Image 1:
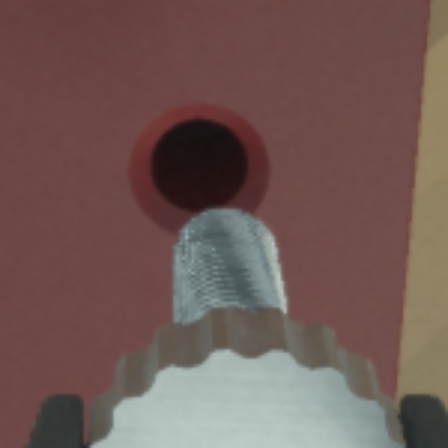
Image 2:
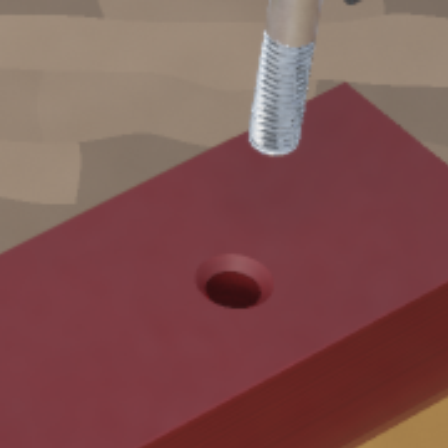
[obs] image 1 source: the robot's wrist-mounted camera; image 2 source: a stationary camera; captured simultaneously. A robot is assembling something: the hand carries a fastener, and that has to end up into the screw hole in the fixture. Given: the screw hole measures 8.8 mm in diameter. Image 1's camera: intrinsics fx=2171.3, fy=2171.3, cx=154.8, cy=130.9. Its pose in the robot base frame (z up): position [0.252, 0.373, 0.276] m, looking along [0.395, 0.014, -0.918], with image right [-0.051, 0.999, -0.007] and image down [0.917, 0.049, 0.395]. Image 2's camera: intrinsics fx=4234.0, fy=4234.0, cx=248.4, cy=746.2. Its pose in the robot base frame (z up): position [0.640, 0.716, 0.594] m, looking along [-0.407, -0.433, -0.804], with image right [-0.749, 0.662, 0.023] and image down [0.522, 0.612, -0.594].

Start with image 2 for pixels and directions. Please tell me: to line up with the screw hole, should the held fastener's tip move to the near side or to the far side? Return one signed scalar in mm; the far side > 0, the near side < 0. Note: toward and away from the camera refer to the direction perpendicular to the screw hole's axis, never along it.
-1.0
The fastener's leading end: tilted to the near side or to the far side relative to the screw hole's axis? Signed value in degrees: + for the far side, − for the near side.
0
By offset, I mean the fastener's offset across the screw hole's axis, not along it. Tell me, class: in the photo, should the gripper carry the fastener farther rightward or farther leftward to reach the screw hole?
It should carry it farther leftward.
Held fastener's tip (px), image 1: (224, 254)
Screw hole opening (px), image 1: (199, 171)
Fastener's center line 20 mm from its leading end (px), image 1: (233, 352)
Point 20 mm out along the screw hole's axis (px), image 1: (204, 244)
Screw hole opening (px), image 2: (234, 281)
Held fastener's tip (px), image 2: (273, 140)
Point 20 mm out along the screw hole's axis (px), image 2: (249, 185)
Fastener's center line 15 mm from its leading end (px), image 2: (285, 64)
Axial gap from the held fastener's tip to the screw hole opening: 29.0 mm
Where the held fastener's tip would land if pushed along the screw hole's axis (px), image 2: (250, 279)
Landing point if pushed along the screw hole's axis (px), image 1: (214, 146)
